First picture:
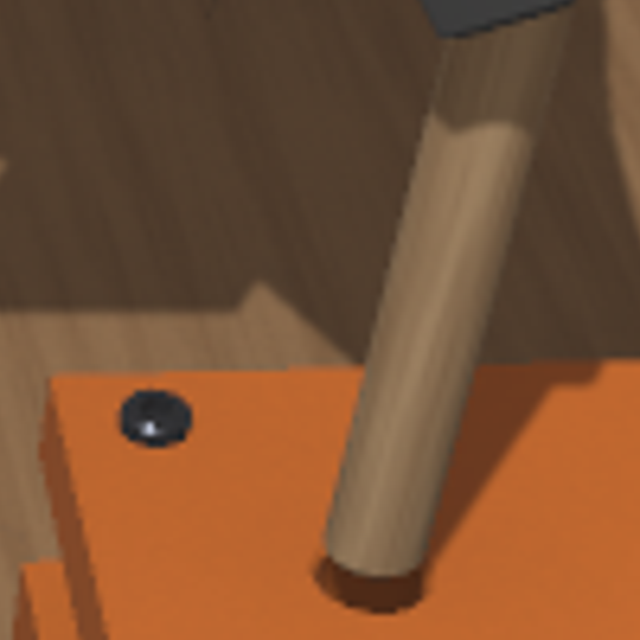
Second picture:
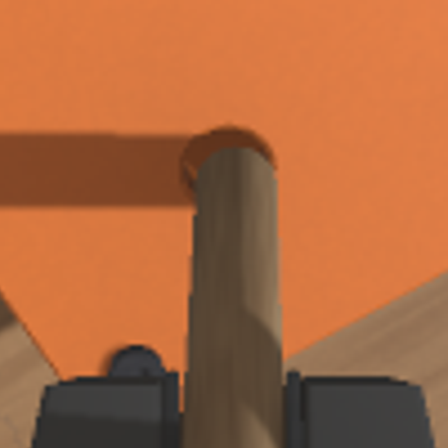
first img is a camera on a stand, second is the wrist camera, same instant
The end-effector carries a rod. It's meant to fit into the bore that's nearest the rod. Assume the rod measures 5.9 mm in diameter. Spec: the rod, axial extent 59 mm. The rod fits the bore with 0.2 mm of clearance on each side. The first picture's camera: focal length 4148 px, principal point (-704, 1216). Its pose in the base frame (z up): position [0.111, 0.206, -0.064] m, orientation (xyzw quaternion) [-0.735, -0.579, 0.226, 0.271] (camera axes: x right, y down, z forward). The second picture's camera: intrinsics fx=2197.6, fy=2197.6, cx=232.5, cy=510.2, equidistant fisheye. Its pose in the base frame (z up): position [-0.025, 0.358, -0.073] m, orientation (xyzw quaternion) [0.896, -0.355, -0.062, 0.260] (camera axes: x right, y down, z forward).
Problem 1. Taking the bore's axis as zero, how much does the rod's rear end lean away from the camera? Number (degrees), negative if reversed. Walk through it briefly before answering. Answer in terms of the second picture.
Tip at (236, 180)
30 mm back along its center line: (234, 364)
If it were straight, that would be at (273, 368)
The difference has a component of 10.9 px toward the camera
At about 14.74 px/mm, that's 10.9 / 14.74 = 0.7 mm
Its rear end leans asin(0.7 / 30) = 1° that way, so its tip points away from the camera
Final answer: -1
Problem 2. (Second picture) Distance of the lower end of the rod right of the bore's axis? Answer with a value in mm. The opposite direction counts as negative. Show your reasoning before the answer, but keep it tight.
Tip at (236, 180), bore at (227, 170)
Gap along the axis ≈ 1.6 mm
Pushed straight in, it lands at (234, 172)
Its miss has a component of 6.7 px right
Scale that way ≈ 13.69 px/mm
Offset = 6.7 / 13.69 = 0.5 mm
Final answer: 0.5
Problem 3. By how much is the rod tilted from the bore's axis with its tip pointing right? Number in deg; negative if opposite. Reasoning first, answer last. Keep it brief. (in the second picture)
Tip at (236, 180)
30 mm back along its center line: (234, 364)
If it were straight, that would be at (273, 368)
The difference has a component of 38.1 px left
At about 16.61 px/mm, that's 38.1 / 16.61 = 2.3 mm
Its rear end leans asin(2.3 / 30) = 4° that way, so its tip points right
Final answer: 4
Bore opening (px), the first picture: (373, 573)
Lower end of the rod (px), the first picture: (371, 555)
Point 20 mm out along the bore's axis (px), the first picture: (438, 287)
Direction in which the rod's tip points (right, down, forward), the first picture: [-0.03, 0.71, 0.71]
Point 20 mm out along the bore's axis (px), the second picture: (249, 284)
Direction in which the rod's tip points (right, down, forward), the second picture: [0.01, -0.50, 0.86]
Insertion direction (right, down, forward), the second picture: [-0.07, -0.51, 0.86]
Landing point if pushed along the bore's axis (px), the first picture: (366, 577)
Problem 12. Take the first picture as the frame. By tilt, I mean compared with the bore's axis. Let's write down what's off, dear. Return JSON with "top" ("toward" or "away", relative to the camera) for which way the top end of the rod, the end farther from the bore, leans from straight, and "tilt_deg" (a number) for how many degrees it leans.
{"top": "away", "tilt_deg": 4}
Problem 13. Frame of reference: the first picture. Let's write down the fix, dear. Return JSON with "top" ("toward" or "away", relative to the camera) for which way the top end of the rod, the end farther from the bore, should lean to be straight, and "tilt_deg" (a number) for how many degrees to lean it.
{"top": "toward", "tilt_deg": 4}
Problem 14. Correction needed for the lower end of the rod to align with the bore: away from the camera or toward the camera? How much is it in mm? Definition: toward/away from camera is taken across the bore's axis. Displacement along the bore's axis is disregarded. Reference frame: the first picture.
0.5 mm away
